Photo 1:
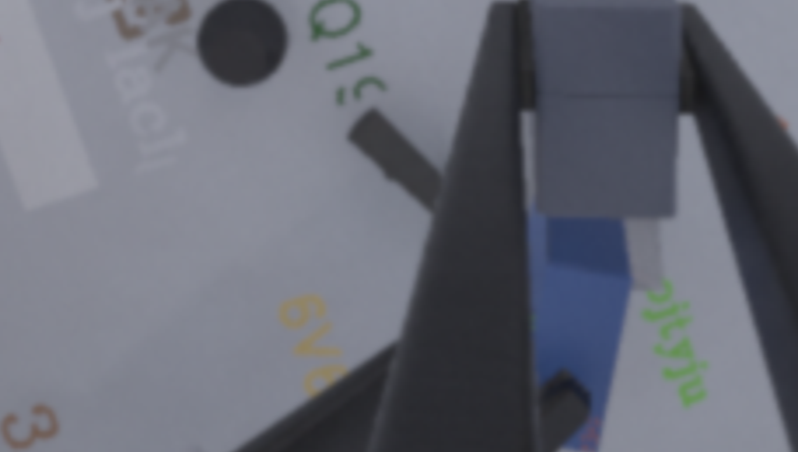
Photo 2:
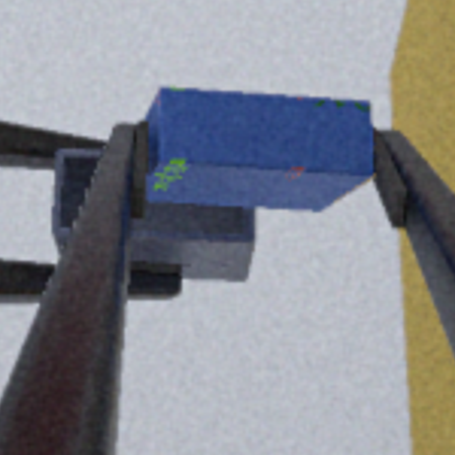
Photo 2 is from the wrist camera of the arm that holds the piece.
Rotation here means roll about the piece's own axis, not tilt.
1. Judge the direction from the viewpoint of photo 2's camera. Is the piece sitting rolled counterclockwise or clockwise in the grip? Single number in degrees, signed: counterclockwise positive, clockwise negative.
0

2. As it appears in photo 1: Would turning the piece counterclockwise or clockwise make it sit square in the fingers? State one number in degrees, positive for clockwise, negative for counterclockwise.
0
